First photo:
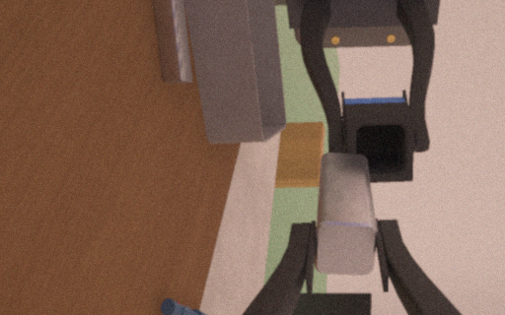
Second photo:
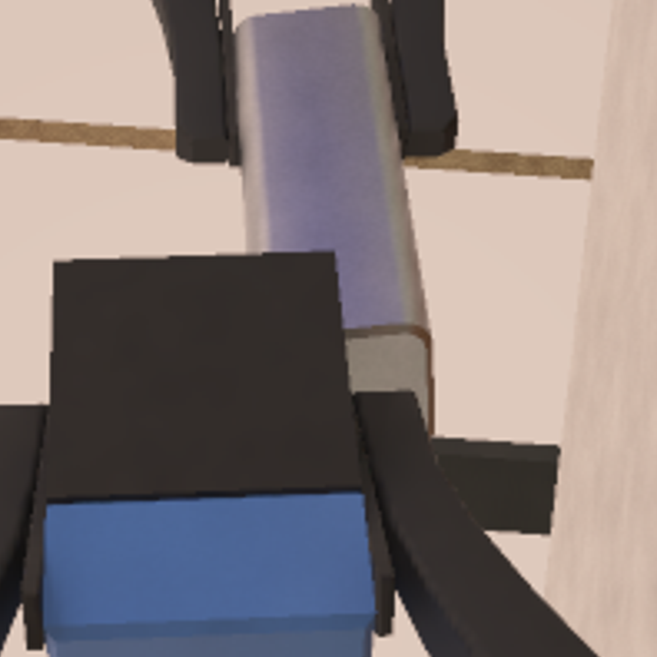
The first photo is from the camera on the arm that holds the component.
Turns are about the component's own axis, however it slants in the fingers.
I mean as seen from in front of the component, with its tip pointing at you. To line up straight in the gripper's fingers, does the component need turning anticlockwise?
no
